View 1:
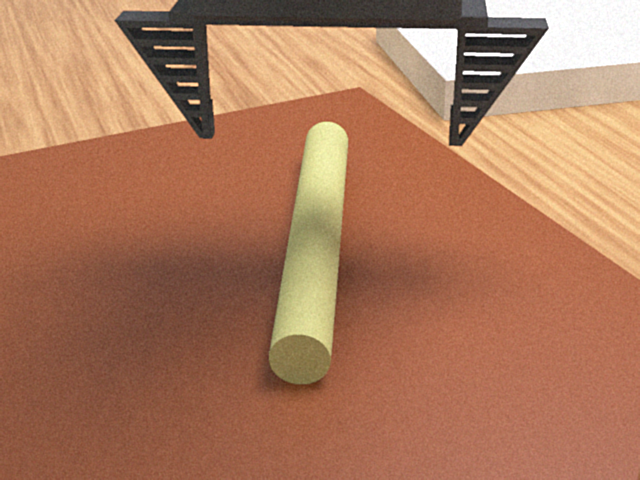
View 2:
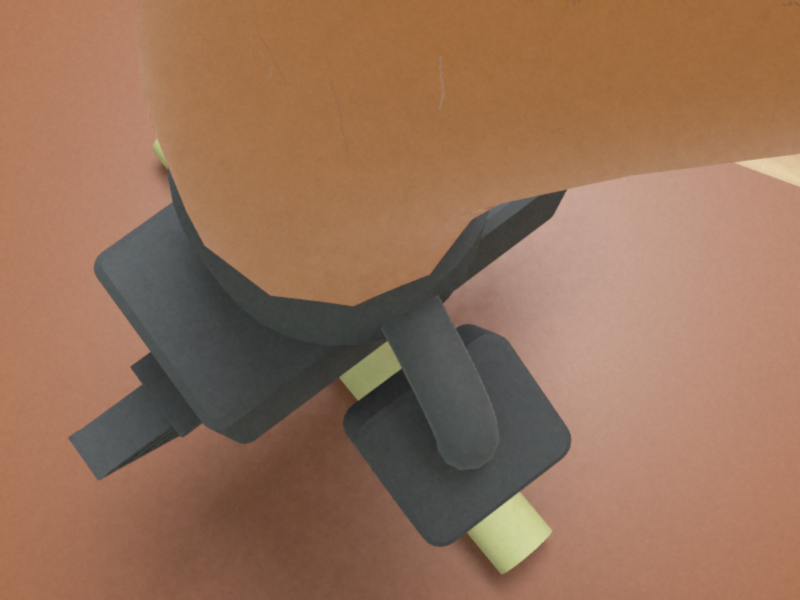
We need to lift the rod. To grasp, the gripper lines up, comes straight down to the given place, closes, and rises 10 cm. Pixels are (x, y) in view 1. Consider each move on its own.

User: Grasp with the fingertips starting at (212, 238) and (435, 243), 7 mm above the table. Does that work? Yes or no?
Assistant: Yes

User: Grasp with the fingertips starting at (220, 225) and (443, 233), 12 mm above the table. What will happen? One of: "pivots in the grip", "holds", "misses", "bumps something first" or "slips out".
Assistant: holds

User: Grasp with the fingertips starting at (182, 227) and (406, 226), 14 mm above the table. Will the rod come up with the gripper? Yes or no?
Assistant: Yes
